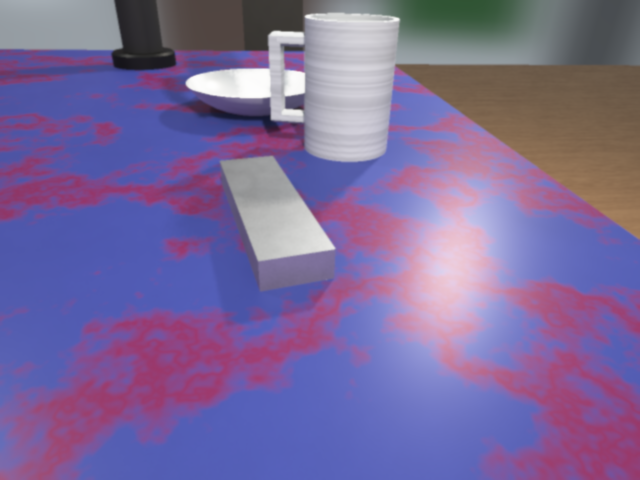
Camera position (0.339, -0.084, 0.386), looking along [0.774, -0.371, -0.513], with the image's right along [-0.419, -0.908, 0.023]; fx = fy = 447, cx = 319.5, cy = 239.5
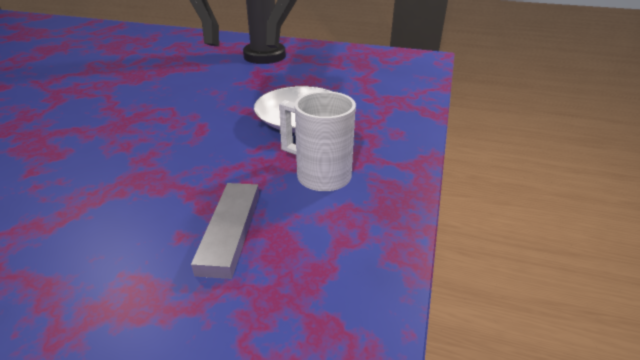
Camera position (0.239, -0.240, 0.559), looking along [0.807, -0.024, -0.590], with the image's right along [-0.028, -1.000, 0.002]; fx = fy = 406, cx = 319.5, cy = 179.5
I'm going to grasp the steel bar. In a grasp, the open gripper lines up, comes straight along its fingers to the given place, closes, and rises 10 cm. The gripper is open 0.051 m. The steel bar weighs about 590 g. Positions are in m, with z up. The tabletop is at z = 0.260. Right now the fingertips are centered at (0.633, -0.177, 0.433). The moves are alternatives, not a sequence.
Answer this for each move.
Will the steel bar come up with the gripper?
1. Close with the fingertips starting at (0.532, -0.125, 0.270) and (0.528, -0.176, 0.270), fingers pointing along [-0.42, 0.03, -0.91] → Yes.
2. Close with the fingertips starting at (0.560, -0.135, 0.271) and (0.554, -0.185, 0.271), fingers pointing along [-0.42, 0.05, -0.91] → Yes.
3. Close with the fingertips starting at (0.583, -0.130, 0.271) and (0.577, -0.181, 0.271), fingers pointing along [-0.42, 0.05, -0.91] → Yes.
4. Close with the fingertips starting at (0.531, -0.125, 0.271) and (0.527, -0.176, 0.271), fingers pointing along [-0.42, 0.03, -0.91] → Yes.
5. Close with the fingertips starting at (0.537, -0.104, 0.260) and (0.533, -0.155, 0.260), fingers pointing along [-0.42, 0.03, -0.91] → No.
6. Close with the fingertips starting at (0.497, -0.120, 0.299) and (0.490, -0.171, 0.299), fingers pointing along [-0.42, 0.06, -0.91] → No.
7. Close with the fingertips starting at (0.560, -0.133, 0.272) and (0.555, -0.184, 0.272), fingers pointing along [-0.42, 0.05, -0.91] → Yes.
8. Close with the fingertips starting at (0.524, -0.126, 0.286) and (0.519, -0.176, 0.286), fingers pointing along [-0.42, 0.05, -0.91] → No.
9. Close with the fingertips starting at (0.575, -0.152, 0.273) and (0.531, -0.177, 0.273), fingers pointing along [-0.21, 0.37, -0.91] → No.
